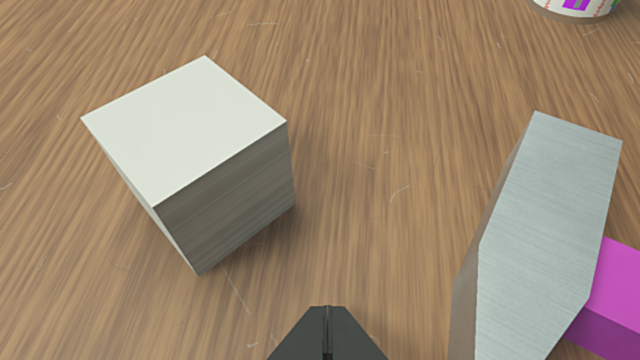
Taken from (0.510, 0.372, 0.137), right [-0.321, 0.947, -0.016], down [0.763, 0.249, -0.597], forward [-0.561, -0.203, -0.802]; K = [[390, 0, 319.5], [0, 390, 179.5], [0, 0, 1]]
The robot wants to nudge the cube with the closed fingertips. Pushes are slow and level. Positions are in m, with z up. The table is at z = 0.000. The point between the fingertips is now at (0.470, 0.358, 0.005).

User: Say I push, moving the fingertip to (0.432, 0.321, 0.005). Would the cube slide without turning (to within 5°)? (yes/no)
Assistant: no

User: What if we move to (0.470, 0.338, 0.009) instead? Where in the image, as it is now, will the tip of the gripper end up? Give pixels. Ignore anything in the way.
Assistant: (270, 289)

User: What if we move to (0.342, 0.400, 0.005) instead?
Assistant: (486, 93)

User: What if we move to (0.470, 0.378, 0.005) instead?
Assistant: (386, 331)
